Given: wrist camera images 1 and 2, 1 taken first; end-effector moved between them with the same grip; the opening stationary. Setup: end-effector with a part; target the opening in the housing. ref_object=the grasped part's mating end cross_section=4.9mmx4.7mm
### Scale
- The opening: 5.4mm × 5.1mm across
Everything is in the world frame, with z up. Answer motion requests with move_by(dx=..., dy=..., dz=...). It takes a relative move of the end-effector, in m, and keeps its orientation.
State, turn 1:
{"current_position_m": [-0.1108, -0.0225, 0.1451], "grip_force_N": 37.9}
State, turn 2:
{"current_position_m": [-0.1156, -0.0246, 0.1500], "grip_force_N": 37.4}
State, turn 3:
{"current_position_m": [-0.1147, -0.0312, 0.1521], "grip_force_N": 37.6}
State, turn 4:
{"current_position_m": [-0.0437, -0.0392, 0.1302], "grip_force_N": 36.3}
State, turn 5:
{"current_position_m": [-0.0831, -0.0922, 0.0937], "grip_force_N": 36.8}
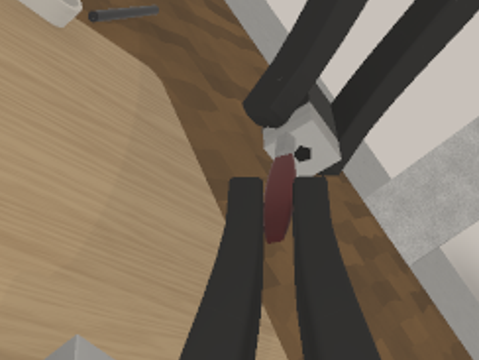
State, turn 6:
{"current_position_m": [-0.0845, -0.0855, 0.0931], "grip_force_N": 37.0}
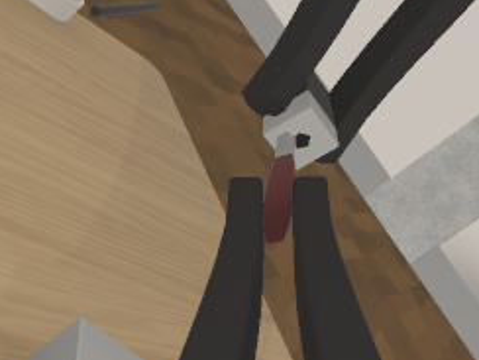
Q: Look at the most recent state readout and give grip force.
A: 37.0 N
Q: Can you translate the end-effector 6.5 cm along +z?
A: move_by(dx=0.0000, dy=0.0000, dz=0.0650)
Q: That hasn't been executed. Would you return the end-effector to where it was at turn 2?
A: move_by(dx=-0.0311, dy=0.0609, dz=0.0569)
